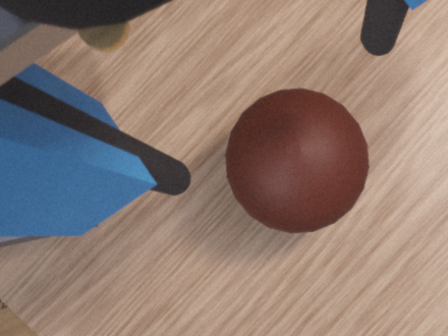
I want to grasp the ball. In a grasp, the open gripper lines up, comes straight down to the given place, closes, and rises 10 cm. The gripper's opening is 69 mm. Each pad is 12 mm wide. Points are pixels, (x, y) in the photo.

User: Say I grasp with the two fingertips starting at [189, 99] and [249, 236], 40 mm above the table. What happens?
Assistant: A finger catches its edge, and pushes it aside.
